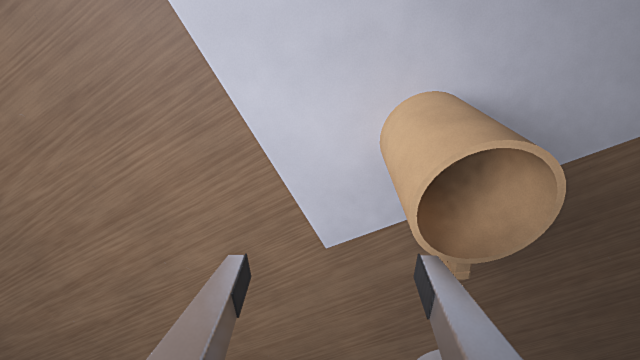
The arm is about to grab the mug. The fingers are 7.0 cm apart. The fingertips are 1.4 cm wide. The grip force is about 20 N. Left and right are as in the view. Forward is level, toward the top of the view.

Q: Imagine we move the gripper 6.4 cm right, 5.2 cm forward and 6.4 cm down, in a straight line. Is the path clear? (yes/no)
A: no
